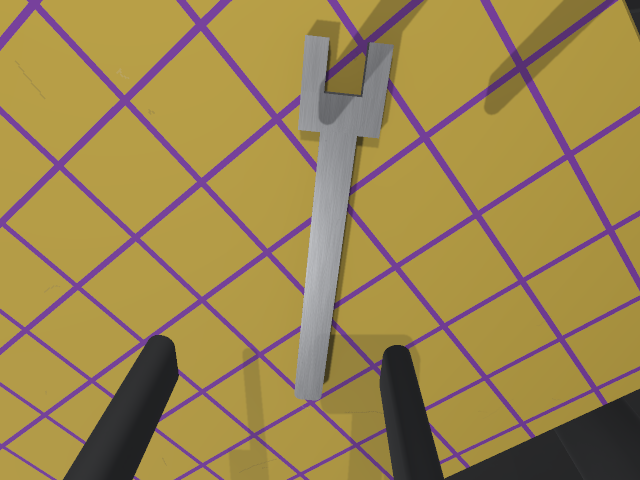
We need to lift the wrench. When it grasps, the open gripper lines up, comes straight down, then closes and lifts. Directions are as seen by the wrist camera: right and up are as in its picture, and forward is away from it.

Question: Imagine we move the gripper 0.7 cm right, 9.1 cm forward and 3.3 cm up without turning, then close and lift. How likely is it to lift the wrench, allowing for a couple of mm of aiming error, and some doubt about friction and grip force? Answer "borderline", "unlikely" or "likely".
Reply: borderline
